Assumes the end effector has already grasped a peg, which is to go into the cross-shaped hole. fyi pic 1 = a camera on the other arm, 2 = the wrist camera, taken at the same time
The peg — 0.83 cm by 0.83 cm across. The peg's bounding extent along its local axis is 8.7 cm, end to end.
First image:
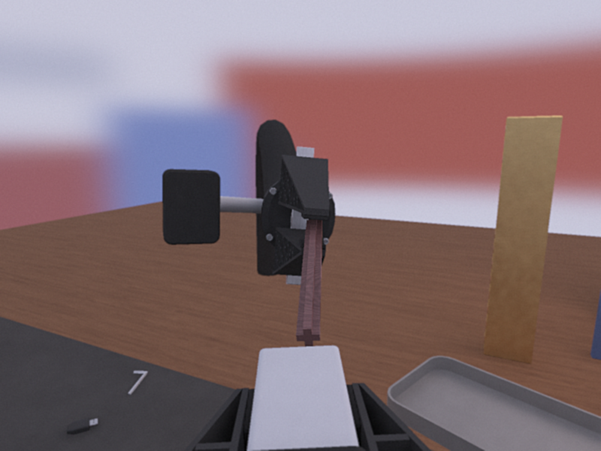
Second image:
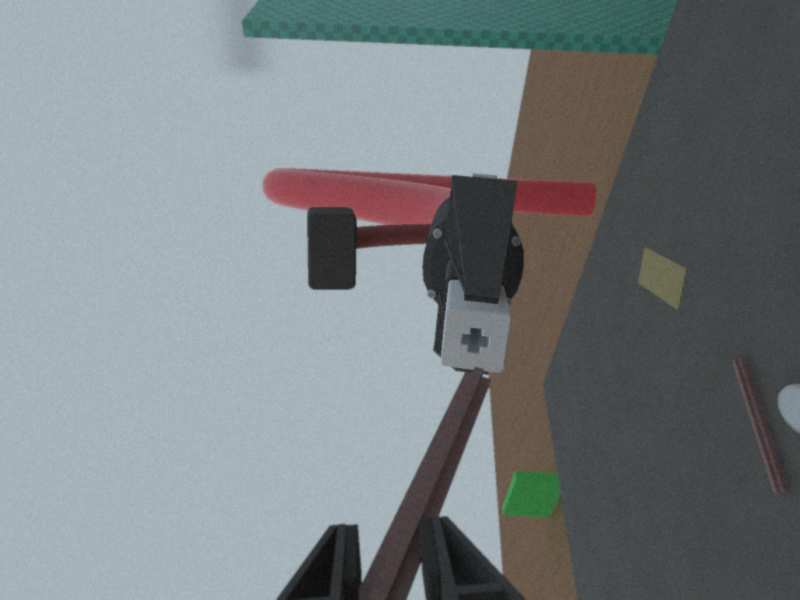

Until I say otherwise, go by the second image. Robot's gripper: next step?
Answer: Swing the peg's back end 13.7 degrees right and 2.8 degrees towards the camera, pivoting on its tip. Turn it 3.4 degrees counterclockwise, as seen from its back end. Move the peg 3 mm towards the camera. Then slide it straight in.

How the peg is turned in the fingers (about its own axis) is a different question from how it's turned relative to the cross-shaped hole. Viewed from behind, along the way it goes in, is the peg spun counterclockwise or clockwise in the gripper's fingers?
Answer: clockwise
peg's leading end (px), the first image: (308, 337)
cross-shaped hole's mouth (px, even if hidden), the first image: (300, 380)
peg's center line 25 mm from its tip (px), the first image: (310, 293)
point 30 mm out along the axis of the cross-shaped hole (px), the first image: (298, 328)
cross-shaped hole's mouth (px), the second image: (475, 340)
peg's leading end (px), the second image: (477, 379)
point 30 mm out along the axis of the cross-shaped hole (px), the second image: (477, 378)
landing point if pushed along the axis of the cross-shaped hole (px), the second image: (475, 349)
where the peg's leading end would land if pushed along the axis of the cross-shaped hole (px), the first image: (311, 381)

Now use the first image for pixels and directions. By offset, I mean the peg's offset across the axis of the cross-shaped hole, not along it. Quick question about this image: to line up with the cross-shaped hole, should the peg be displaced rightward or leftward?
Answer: It should be displaced leftward.

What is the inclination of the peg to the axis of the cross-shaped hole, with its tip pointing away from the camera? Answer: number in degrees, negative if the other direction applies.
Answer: 12.9

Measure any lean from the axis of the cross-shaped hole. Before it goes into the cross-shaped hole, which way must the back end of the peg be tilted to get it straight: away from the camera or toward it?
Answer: The back end must be tilted 12.9° away from the camera.

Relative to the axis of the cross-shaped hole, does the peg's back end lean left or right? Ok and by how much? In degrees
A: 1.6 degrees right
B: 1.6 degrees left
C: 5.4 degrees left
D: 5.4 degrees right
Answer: D

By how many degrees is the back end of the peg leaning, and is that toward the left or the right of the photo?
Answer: 5.4°, toward the right.
